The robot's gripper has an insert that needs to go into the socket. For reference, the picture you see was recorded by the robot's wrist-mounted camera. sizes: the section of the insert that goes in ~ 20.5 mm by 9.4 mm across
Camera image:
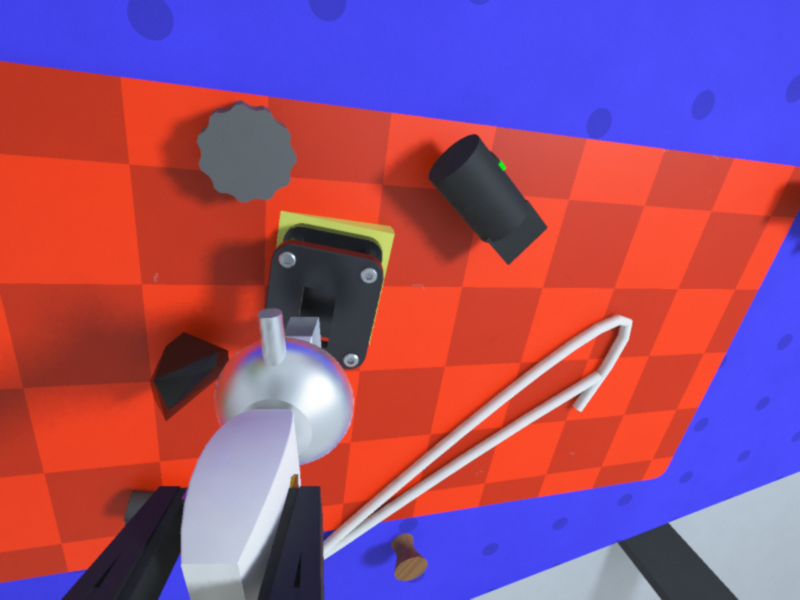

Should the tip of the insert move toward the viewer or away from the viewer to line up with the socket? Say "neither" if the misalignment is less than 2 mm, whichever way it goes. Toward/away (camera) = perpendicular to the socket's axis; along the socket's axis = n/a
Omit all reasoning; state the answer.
toward
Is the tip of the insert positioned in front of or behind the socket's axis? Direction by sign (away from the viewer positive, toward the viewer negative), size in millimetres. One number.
3.4
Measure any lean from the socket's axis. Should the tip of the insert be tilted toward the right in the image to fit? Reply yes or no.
no
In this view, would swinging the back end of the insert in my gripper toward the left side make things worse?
Yes
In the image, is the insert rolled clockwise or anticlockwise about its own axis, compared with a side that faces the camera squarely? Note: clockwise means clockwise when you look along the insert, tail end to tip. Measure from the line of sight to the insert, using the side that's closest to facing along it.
anticlockwise
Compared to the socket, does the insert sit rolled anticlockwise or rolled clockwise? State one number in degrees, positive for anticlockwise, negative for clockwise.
13
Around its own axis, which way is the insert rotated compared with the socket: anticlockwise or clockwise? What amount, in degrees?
anticlockwise, 13 degrees
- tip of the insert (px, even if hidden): x=307, y=342
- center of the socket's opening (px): x=315, y=318
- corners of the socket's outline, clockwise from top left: x=303, y=286, x=337, y=292, x=326, y=348, x=294, y=342
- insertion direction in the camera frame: [-0.05, -0.41, 0.91]
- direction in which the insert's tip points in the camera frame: [0.00, -0.40, 0.91]
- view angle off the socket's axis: 27 degrees
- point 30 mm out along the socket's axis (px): x=303, y=361
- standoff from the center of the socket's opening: 12.3 mm
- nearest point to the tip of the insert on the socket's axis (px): x=311, y=334
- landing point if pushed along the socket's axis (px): x=312, y=326
